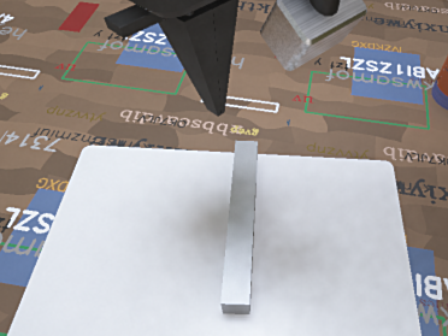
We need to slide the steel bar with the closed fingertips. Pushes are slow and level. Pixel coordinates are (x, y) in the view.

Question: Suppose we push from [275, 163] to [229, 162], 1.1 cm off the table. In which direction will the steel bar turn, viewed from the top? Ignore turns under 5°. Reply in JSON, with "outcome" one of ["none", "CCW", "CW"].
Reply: {"outcome": "CCW"}

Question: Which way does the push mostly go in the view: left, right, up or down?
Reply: left
